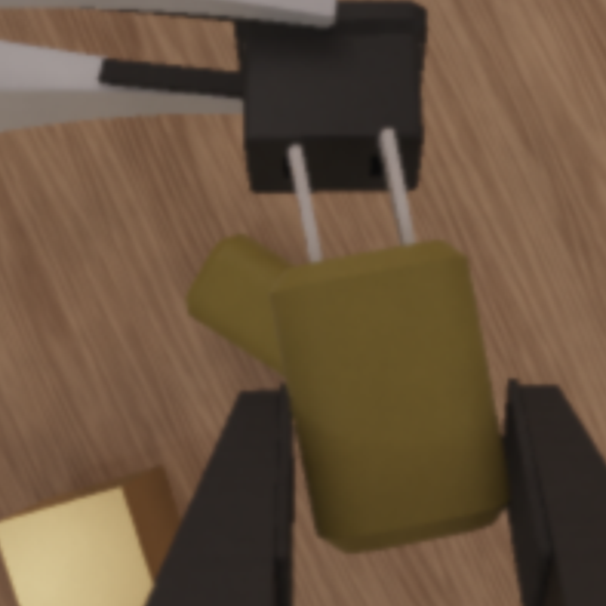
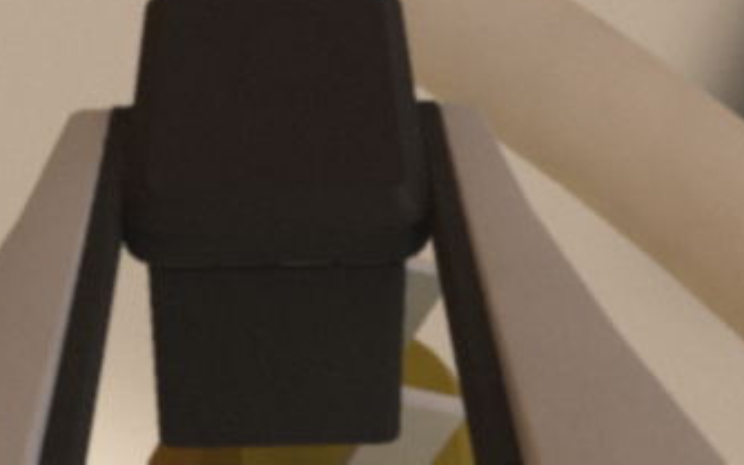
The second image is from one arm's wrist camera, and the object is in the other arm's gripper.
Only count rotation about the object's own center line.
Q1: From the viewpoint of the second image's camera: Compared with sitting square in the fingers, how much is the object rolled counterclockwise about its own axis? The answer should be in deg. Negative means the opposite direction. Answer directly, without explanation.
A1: 2
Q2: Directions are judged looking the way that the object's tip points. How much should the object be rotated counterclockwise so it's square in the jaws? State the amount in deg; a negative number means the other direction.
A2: 2
